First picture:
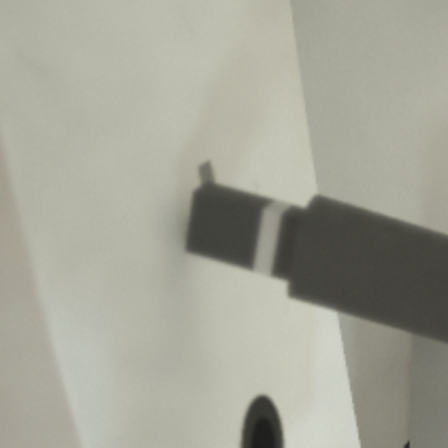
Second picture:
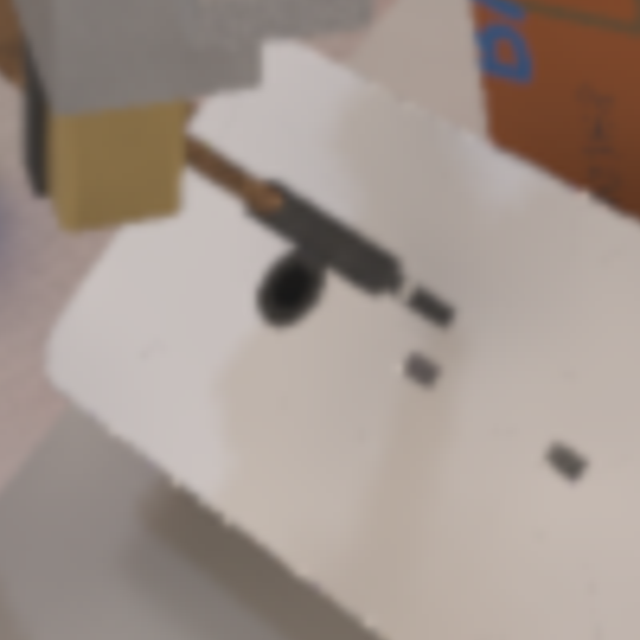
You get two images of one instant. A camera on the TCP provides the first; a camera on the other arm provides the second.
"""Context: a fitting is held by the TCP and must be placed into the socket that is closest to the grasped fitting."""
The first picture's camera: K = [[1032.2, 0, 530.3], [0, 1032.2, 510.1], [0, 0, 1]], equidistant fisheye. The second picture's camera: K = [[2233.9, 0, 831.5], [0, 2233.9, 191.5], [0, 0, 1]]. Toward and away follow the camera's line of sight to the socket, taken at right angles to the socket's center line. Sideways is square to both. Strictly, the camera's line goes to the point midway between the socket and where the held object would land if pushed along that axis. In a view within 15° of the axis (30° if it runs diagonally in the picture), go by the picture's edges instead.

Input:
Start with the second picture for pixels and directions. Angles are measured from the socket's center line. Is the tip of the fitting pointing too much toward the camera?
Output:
Yes

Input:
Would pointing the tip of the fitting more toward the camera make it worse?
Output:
Yes

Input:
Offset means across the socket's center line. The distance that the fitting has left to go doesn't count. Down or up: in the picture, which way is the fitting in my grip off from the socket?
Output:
up

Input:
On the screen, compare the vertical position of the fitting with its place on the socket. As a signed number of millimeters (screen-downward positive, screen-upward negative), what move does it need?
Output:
+7.3 mm

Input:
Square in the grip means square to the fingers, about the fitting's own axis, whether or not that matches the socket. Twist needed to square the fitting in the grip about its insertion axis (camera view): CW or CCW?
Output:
CW

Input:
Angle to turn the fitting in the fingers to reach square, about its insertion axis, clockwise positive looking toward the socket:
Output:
+30°

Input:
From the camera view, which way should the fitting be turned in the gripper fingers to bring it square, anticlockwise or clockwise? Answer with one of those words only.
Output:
clockwise
